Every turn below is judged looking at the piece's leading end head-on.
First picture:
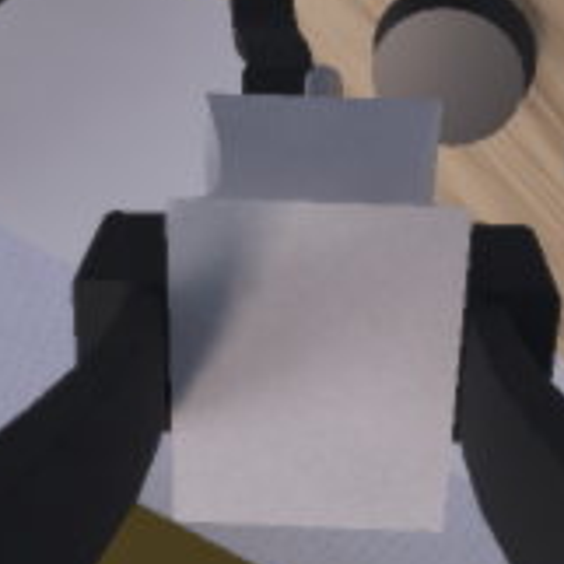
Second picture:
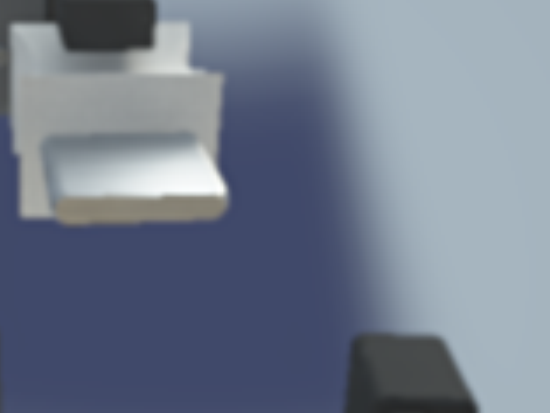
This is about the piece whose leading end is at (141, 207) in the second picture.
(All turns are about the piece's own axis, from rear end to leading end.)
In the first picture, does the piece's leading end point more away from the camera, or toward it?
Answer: away
